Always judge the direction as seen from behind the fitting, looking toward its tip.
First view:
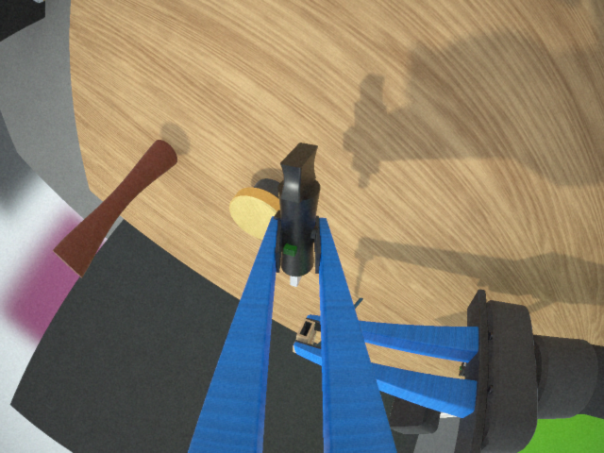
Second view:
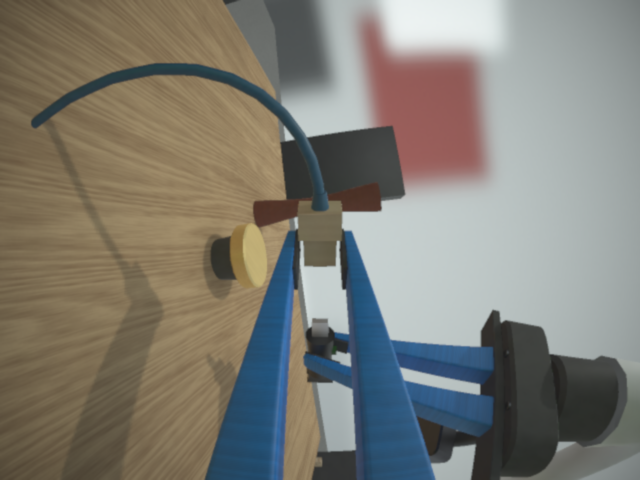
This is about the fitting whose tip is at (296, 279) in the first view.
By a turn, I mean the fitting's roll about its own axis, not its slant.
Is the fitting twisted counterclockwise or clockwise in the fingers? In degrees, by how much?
Clockwise, 19 deg
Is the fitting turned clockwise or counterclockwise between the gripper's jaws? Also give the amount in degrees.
Clockwise, 19 deg
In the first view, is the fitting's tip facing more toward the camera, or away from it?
Away
